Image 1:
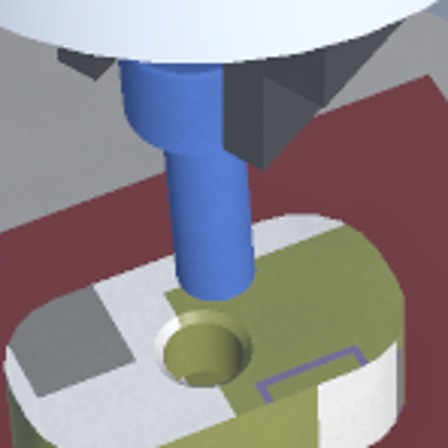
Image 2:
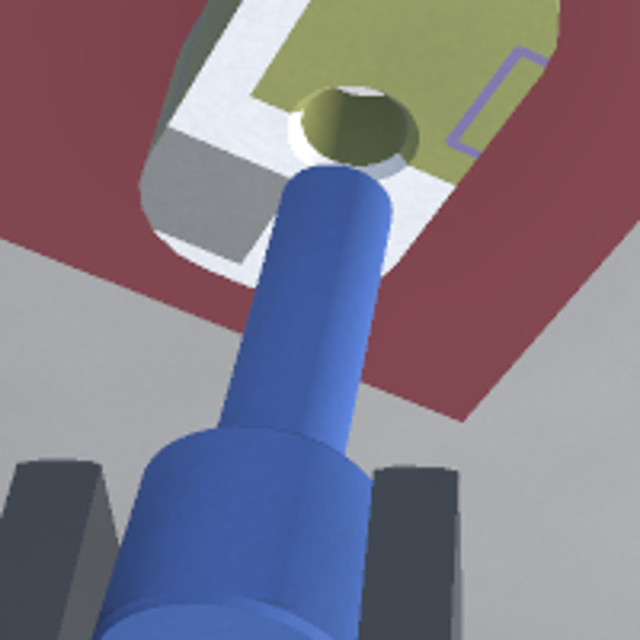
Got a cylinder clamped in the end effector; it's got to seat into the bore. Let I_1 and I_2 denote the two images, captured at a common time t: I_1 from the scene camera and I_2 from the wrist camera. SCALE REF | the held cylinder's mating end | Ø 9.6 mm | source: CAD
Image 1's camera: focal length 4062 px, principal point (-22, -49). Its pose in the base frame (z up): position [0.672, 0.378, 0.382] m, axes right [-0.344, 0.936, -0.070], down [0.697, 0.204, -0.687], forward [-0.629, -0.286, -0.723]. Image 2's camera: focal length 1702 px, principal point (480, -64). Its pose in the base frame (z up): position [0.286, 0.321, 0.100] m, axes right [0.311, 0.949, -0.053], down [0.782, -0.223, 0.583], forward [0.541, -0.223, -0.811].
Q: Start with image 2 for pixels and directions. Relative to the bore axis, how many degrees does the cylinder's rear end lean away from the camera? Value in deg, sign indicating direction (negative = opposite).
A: -0.2
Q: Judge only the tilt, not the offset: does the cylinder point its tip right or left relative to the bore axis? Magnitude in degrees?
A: Right, 2.7 degrees
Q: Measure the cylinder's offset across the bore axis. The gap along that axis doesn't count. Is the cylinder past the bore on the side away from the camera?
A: No
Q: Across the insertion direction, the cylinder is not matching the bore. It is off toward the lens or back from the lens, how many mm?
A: Toward the lens, 3.0 mm.
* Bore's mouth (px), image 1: (203, 348)
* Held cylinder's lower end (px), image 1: (215, 271)
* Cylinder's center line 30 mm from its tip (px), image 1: (200, 103)
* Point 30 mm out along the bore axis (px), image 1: (195, 193)
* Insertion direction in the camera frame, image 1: [0.07, 0.69, 0.72]
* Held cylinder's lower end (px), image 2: (337, 206)
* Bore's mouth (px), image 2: (353, 134)
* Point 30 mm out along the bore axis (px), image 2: (309, 395)
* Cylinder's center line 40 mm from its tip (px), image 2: (236, 629)
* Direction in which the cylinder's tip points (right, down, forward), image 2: [0.10, -0.57, 0.81]
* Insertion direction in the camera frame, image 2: [0.05, -0.58, 0.81]
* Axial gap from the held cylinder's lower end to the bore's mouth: 12.3 mm
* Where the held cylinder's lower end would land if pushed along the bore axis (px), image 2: (353, 110)
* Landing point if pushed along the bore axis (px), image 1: (218, 333)
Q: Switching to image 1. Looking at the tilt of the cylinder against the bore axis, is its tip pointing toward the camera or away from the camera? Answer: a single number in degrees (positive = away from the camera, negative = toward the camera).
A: -2.1
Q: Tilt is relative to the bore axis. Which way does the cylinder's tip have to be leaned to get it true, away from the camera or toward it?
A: Away
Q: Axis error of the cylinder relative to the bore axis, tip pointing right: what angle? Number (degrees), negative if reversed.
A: +1.6
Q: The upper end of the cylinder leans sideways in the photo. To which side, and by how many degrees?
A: Left, 1.6°
